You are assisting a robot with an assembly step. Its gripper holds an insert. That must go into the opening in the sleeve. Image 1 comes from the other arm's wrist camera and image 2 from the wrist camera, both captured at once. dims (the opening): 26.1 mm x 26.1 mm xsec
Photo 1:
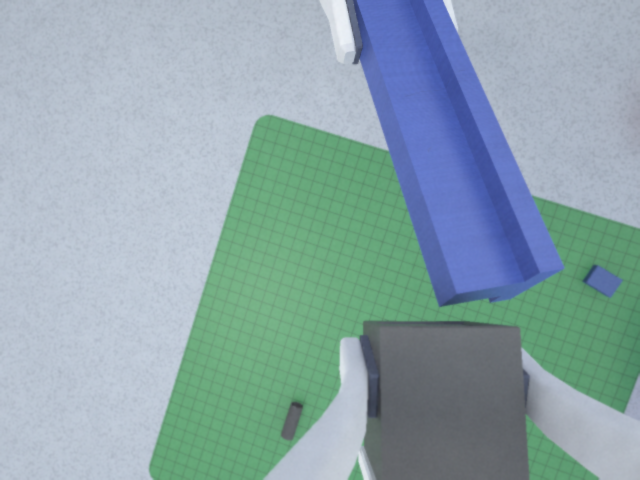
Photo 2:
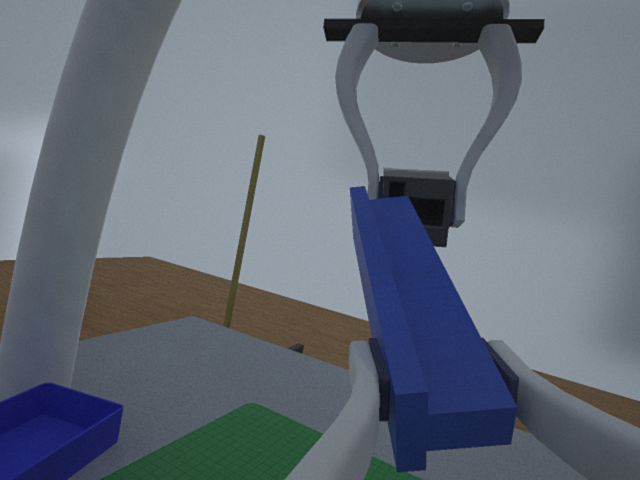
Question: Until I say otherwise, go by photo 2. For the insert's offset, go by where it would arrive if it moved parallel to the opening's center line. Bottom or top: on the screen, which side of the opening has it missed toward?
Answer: top
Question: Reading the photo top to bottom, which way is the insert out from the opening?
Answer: Toward the top
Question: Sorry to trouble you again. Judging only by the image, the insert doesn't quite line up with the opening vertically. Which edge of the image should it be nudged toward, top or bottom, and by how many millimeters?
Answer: Bottom, 1.3 mm
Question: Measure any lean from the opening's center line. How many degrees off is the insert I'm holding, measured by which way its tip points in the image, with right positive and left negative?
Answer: -11°
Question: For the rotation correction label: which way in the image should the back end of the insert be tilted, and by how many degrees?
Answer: Left, 11°
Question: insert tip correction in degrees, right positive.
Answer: 11
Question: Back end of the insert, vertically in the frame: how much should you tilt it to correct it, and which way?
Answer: 15°, up
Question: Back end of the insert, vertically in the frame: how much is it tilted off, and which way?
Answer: 15°, down
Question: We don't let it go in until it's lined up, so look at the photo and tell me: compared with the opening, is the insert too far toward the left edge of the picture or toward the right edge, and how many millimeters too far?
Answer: Toward the left edge, 16.5 mm
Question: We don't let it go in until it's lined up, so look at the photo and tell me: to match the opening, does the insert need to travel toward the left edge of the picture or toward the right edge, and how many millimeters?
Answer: Toward the right edge, 16.5 mm
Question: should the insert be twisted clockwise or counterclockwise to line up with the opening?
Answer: clockwise
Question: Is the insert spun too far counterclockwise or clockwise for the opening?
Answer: Counterclockwise
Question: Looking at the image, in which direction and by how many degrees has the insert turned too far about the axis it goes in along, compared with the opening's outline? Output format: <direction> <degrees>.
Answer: counterclockwise 7
